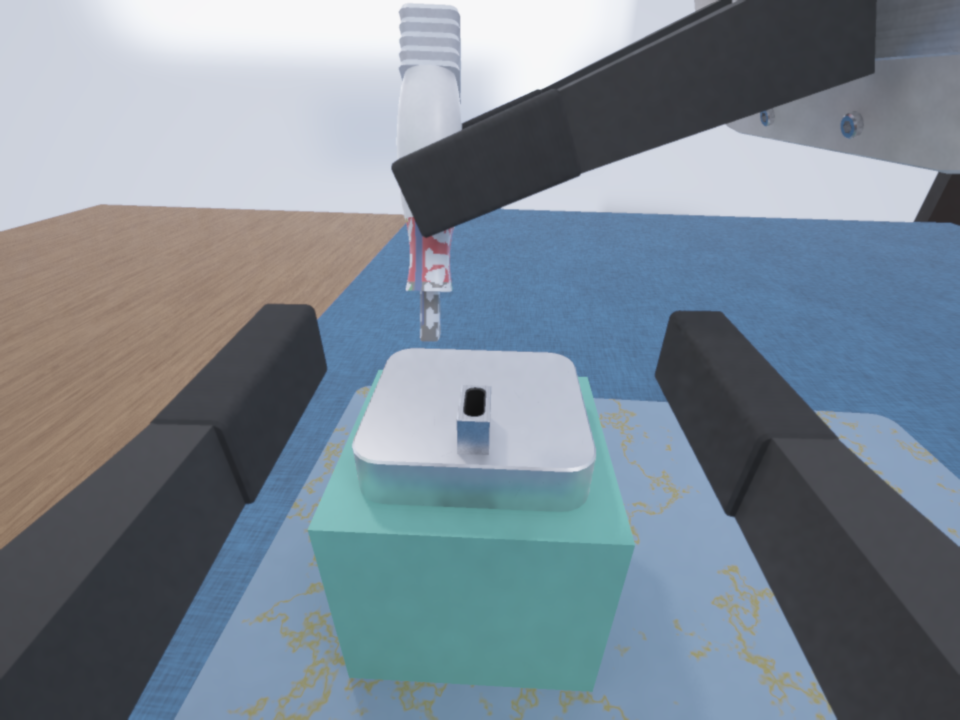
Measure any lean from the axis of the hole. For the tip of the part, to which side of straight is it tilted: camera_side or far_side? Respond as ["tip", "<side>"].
["tip", "camera_side"]
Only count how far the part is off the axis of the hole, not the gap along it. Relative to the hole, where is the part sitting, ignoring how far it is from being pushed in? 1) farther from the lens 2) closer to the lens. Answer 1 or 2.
2
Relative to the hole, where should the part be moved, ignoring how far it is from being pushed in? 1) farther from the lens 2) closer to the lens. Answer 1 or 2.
1
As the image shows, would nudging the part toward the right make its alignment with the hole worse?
No
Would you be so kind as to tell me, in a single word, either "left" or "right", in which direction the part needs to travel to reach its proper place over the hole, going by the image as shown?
right
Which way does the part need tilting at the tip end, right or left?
Right
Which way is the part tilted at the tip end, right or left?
Left
